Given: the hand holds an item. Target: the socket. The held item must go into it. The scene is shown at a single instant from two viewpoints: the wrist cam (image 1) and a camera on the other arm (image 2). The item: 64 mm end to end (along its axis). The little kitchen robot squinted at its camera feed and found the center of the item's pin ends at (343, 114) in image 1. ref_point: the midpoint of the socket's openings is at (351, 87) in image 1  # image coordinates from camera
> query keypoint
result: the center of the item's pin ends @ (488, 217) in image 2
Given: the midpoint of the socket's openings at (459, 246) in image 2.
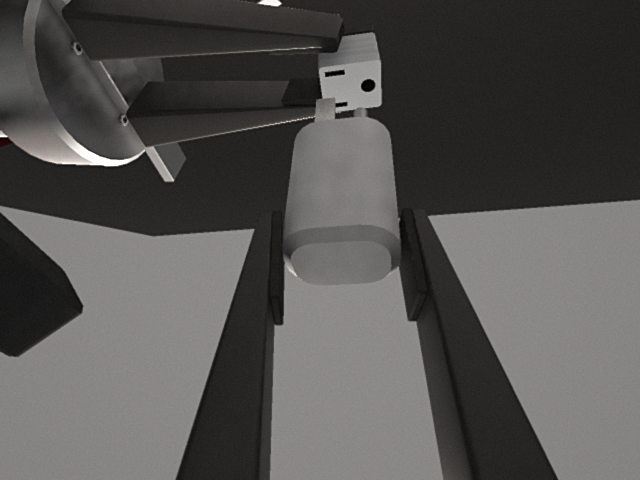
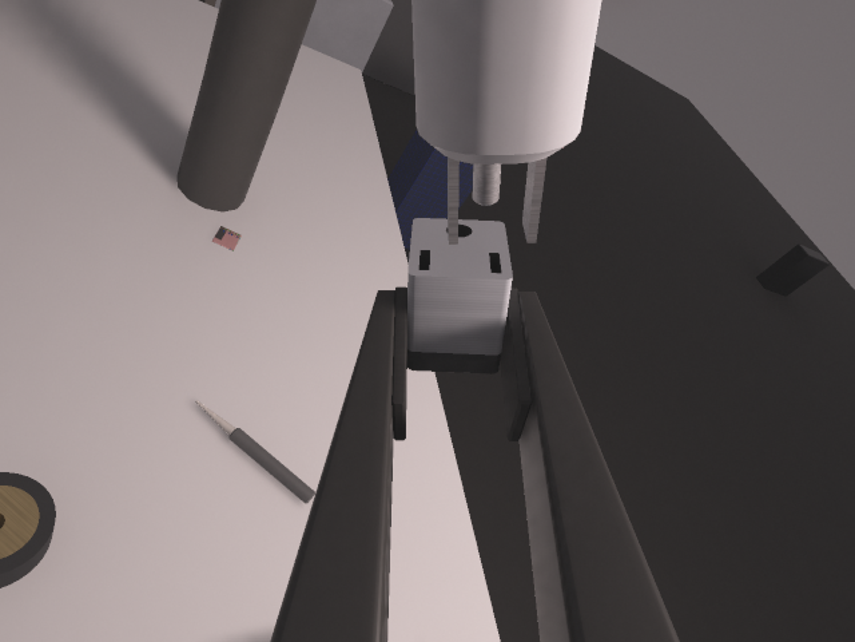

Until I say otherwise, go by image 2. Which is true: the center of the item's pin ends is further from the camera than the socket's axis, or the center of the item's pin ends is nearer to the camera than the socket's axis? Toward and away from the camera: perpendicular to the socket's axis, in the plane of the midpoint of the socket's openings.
Nearer
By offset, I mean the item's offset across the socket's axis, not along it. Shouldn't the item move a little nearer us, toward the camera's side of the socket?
No
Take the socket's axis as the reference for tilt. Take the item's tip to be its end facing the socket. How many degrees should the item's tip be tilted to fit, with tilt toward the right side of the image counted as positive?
-3°
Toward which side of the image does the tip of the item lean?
Right
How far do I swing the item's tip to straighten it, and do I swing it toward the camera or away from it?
4°, toward the camera
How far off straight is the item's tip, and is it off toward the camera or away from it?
4°, away from the camera
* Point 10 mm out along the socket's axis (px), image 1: (353, 105)
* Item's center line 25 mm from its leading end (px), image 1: (342, 162)
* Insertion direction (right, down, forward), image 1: [-0.03, -0.80, 0.60]
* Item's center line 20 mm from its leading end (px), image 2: (494, 103)
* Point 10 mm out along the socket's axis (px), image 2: (463, 197)
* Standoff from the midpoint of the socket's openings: 0.0081 m
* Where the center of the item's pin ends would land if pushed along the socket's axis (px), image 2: (483, 257)
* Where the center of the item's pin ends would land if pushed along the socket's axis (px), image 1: (341, 99)
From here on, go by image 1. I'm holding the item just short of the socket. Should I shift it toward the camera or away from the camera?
I should shift it toward the camera.
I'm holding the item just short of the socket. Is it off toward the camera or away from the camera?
It's off away from the camera.
